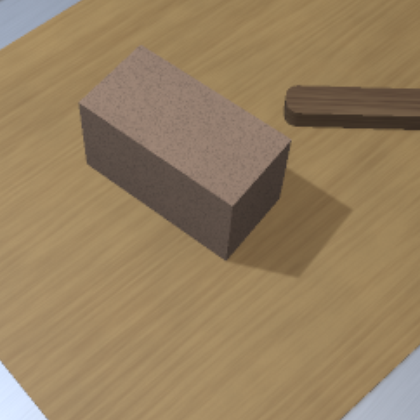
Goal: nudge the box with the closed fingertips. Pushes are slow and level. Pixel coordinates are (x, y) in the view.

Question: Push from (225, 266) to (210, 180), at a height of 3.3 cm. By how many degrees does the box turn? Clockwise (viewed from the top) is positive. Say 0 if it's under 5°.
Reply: -19
